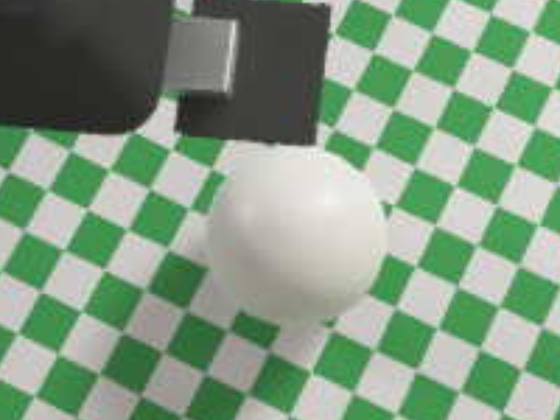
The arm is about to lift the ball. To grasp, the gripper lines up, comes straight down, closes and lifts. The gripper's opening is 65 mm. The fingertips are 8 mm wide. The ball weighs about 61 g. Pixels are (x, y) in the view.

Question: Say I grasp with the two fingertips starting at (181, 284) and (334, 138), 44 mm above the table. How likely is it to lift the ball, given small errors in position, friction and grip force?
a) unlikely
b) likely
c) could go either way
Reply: c
